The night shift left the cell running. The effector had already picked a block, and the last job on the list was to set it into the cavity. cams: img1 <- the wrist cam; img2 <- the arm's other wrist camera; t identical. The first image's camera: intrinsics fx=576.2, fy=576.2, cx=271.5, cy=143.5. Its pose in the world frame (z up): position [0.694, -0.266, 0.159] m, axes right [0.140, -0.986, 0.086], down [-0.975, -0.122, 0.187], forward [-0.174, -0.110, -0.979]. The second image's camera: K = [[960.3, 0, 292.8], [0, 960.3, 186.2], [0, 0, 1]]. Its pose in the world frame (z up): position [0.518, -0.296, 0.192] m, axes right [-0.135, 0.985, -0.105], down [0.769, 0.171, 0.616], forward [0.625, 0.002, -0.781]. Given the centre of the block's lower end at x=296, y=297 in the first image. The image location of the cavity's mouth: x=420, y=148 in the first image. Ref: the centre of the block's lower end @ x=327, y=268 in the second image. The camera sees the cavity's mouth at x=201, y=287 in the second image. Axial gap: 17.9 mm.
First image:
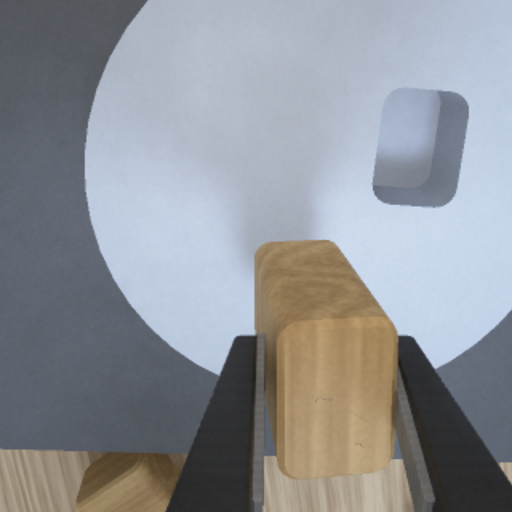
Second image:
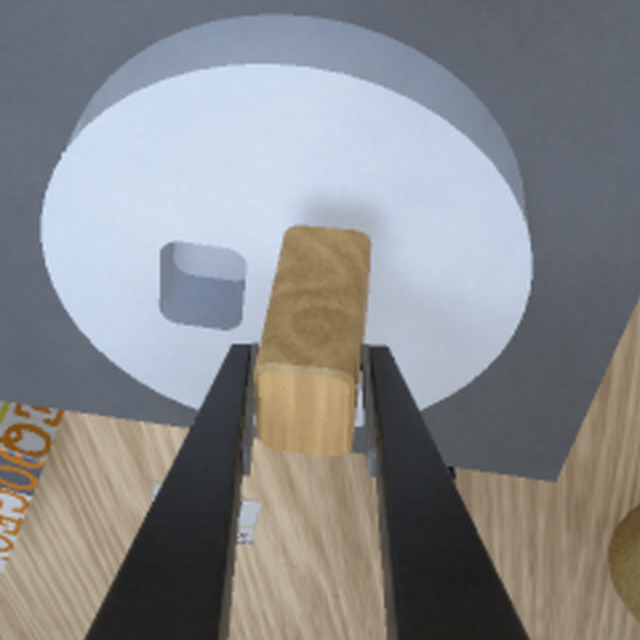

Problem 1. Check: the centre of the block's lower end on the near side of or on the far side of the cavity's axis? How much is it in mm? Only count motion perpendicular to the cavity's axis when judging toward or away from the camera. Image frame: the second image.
29.8 mm to the near side

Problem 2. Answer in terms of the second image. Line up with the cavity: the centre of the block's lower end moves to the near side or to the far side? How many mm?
29.8 mm to the far side

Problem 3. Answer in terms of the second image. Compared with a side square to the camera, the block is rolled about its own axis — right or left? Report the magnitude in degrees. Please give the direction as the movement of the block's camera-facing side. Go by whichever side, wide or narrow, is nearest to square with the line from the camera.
6 degrees left

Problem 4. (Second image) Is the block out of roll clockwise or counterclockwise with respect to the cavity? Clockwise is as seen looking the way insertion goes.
counterclockwise

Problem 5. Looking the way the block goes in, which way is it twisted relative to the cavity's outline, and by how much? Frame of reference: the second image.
Counterclockwise, 6°

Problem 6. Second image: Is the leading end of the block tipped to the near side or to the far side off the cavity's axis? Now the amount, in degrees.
2 degrees to the near side

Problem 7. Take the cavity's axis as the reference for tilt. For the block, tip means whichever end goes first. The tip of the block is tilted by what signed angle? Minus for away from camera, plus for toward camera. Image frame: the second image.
+2°

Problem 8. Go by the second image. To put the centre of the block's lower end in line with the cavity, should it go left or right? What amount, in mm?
25.1 mm left

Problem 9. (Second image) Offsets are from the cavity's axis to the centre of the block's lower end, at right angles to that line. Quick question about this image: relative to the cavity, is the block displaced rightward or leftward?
It's displaced rightward.

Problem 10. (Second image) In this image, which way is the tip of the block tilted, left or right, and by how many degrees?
Right, 2 degrees

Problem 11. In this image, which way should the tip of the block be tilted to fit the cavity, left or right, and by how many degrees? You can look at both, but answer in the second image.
Left, 2 degrees

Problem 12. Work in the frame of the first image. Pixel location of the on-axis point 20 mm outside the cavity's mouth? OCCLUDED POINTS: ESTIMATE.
x=456, y=169

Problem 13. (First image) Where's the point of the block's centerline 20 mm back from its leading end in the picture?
x=317, y=348

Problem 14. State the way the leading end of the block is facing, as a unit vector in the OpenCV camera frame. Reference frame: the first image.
[-0.12, -0.15, 0.98]

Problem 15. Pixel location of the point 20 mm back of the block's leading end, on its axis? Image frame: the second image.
x=314, y=347

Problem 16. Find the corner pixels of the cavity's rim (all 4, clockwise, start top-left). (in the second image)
x=159, y=238, x=248, y=251, x=240, y=332, x=159, y=321

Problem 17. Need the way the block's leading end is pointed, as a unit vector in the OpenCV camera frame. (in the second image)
[0.14, -0.64, 0.75]

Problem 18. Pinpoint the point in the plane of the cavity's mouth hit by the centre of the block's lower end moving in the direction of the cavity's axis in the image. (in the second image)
x=333, y=210

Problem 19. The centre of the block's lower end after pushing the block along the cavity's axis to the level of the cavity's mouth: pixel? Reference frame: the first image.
x=286, y=261
